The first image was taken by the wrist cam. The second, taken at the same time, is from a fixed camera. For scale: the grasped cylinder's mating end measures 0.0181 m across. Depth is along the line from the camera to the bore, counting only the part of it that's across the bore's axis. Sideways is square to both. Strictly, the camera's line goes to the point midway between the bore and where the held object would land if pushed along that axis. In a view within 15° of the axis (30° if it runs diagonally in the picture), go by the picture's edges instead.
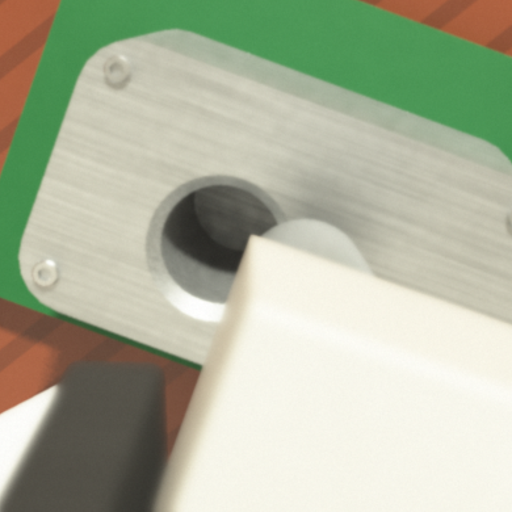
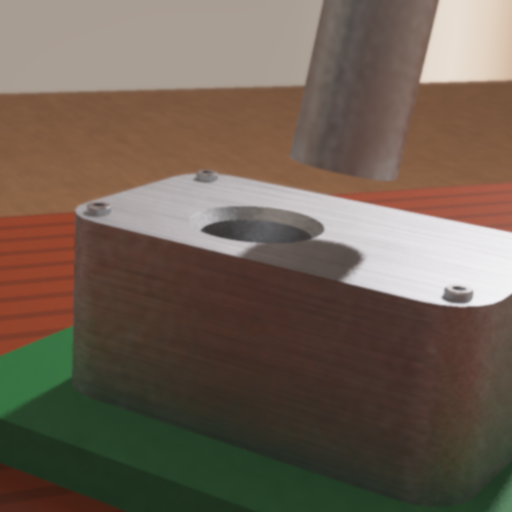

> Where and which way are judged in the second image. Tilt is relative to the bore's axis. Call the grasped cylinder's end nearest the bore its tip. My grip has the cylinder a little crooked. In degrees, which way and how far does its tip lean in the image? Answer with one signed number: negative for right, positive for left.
8°
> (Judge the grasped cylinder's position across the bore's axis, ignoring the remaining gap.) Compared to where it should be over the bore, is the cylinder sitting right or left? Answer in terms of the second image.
right
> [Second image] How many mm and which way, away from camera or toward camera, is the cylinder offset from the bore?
3.3 mm toward the camera.
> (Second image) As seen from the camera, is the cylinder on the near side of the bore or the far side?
near
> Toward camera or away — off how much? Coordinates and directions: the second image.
3.3 mm toward the camera.
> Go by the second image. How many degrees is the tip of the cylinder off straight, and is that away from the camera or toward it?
5°, toward the camera
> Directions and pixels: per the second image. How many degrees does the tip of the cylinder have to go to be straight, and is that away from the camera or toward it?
5°, away from the camera
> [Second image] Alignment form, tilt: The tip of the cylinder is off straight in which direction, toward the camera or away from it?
The tip is off straight by 5° toward the camera.
